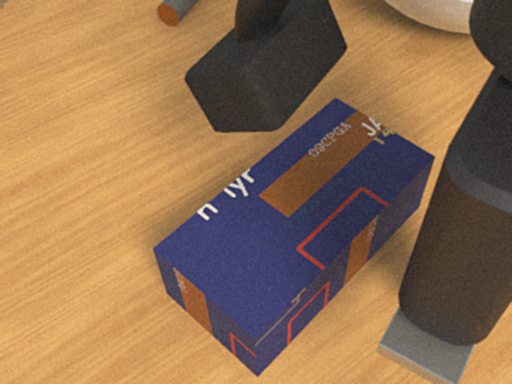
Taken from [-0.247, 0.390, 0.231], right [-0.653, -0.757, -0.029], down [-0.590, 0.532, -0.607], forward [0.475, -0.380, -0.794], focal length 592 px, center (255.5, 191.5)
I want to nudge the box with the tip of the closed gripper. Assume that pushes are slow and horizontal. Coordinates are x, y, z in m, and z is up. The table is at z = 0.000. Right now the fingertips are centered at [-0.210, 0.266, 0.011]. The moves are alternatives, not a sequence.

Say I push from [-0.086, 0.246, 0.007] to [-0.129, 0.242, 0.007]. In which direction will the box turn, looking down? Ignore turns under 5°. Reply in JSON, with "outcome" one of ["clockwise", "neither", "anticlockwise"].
{"outcome": "clockwise"}

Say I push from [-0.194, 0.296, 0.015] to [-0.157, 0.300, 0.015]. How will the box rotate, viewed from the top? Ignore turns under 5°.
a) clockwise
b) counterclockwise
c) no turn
a

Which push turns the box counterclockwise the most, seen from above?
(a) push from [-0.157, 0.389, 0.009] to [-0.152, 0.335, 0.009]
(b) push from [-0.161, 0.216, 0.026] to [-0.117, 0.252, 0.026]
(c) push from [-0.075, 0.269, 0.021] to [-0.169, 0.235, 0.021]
(b)

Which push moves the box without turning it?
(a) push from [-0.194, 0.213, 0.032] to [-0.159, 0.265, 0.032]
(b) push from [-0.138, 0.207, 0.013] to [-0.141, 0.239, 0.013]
(b)

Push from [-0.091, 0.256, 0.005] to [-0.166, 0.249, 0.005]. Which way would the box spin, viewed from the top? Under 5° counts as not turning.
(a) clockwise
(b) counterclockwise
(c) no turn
a

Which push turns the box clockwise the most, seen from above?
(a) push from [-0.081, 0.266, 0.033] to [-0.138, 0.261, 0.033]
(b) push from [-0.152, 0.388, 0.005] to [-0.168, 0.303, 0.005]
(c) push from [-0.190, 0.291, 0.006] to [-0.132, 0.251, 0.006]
(a)
